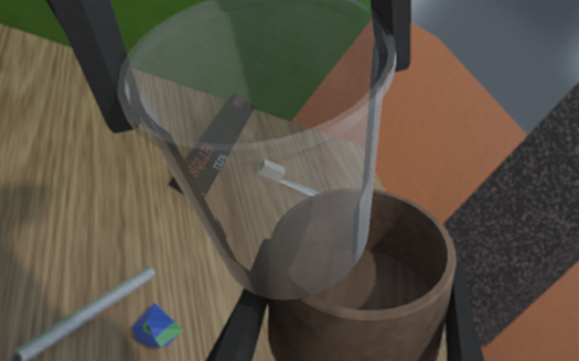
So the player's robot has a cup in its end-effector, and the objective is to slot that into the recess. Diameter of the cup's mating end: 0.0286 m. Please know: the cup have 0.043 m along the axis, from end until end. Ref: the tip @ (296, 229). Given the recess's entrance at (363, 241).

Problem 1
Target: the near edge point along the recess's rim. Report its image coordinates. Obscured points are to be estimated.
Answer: (364, 310)
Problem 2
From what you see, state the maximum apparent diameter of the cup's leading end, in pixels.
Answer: 150
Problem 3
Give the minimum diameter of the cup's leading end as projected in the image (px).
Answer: 122
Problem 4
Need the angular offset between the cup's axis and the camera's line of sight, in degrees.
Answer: 36
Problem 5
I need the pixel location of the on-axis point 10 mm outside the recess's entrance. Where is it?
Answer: (368, 201)
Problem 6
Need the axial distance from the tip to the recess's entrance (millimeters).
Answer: 4.3
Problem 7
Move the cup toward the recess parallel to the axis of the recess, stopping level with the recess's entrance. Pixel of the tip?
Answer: (295, 246)
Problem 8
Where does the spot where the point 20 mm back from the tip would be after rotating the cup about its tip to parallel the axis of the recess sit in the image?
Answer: (300, 140)
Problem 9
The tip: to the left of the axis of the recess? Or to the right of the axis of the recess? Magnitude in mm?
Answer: 13.8 mm left
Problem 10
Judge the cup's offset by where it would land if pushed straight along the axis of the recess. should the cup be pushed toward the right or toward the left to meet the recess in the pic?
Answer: toward the right
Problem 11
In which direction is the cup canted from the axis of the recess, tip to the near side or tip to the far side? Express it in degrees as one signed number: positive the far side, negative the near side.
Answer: 16
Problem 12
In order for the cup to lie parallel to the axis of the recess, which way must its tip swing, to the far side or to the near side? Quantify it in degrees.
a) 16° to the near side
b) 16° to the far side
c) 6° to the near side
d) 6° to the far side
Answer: a
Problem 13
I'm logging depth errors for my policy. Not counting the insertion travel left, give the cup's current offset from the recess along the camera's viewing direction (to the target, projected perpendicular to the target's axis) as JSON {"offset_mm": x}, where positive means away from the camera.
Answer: {"offset_mm": -2.6}
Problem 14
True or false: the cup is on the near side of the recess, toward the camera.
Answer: True
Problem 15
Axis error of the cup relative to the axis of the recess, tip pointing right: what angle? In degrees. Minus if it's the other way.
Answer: 7
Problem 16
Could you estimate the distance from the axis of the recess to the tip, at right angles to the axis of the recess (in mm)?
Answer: 14.0
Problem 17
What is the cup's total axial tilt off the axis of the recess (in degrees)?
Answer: 17
